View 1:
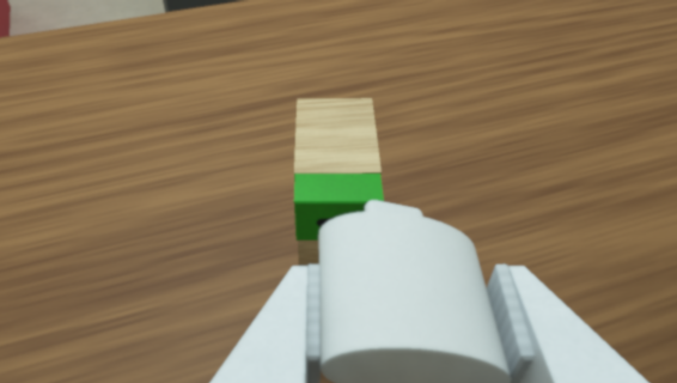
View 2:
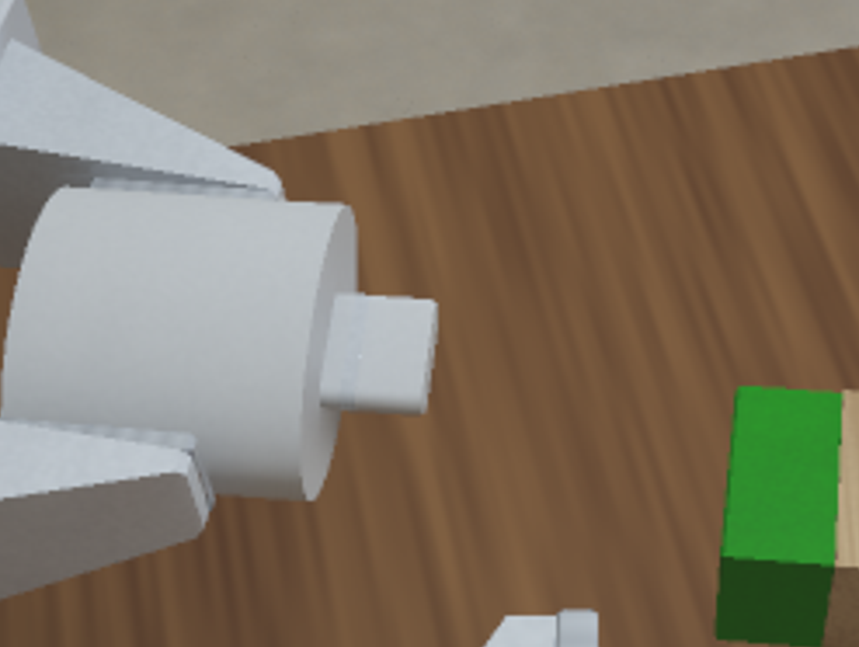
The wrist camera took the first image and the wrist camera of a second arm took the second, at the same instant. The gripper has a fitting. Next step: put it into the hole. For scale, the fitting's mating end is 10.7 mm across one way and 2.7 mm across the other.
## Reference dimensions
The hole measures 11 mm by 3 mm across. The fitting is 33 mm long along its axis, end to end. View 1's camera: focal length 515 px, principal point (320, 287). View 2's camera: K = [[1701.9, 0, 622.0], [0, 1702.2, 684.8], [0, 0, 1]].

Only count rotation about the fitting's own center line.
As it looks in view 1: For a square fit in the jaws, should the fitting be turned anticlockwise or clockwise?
anticlockwise
